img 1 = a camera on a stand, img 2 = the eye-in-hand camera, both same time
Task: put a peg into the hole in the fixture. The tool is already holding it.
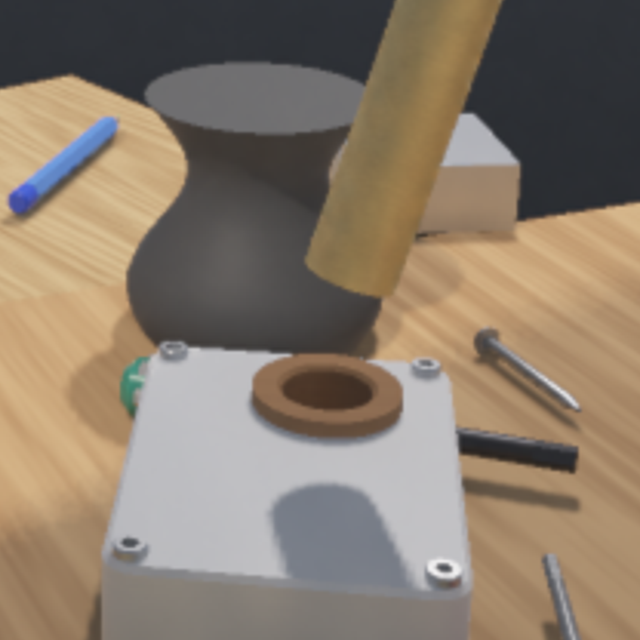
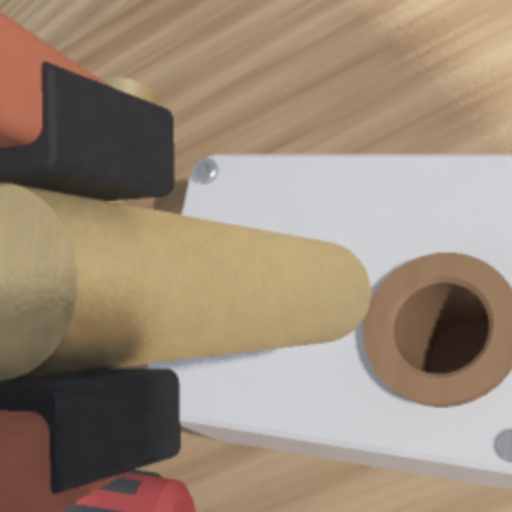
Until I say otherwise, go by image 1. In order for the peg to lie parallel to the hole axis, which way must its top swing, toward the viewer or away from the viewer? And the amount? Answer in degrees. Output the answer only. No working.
toward, 6°
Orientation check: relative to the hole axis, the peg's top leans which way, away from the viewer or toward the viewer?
away
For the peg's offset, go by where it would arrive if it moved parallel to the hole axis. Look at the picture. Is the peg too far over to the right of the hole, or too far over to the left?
right
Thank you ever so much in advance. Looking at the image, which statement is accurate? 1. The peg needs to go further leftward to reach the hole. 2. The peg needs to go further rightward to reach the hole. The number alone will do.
1
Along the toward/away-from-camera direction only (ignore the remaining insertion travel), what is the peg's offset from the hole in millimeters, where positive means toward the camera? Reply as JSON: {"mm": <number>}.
{"mm": 13.7}
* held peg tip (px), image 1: (350, 275)
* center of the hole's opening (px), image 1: (327, 386)
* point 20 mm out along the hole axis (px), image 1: (331, 303)
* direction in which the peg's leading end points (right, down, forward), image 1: [-0.29, 0.93, 0.23]
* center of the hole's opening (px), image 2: (439, 326)
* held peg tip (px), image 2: (320, 292)
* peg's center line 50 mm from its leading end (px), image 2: (218, 288)
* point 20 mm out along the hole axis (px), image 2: (412, 299)
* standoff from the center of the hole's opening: 32.6 mm
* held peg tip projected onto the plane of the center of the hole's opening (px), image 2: (373, 336)
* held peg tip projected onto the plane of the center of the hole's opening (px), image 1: (342, 417)
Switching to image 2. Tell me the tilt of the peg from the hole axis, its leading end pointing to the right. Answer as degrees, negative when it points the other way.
-1
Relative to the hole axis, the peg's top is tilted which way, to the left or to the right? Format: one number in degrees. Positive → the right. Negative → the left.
+1
